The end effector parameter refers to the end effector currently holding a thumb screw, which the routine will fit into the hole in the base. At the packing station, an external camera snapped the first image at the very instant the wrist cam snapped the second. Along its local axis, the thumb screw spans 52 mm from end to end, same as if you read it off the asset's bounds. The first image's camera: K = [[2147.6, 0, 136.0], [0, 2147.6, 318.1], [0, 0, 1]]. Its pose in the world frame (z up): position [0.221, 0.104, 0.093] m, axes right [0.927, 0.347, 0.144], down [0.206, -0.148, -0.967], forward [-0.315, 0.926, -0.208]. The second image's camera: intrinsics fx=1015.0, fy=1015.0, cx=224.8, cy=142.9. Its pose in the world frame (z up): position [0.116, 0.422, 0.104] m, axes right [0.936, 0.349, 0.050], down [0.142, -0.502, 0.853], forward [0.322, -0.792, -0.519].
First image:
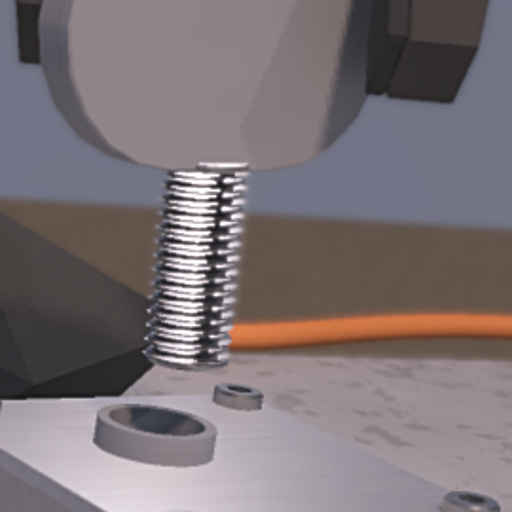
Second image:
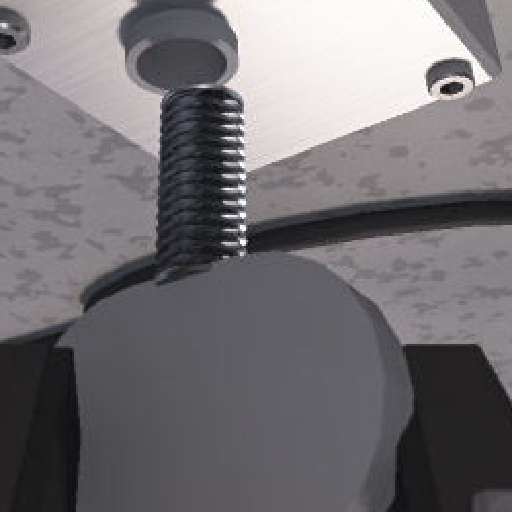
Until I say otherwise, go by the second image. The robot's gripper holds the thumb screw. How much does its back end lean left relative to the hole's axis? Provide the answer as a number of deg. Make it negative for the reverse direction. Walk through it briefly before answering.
Tip at (202, 104)
30 mm back along its center line: (199, 352)
If it were straight, that would be at (214, 351)
The difference has a component of 14.7 px left
At about 9.91 px/mm, that's 14.7 / 9.91 = 1.5 mm
Its back end leans asin(1.5 / 30) = 3° that way, so its tip points right
Answer: 3
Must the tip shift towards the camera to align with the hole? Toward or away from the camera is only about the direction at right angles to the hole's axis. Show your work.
The second image: tip at (202, 104), hole at (181, 65)
The first image: tip at (186, 361), hole at (157, 421)
Let g be the gap along the axis, d the offset away from the second image's camera, and s the offset to the right in the second image
s ≈ 2.3 mm
In the second image it looks 4.5 mm out along the axis: 0.81 g + 0.58 d - 0.01 s = 4.5
In the first image it looks 7.2 mm out along the axis: 0.97 g - 0.25 d + 0.01 s = 7.2
Solving: g = 6.9 mm, d = -1.9 mm
Answer: no
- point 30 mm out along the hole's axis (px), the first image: (197, 160)
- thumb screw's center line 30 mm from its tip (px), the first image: (213, 97)
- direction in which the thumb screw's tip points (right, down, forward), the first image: [-0.10, 0.97, 0.21]
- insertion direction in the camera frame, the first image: [-0.14, 0.97, 0.21]
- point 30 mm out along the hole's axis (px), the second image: (189, 296)
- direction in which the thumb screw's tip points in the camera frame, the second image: [0.00, -0.85, 0.52]
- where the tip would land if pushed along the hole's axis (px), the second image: (200, 55)
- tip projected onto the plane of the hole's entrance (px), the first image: (177, 419)
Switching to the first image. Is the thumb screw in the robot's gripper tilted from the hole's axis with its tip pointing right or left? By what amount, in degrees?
right, 3 degrees
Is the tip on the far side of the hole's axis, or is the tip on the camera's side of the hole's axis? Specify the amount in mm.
far side, 2.0 mm
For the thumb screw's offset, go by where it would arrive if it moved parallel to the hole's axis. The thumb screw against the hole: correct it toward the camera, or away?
toward the camera
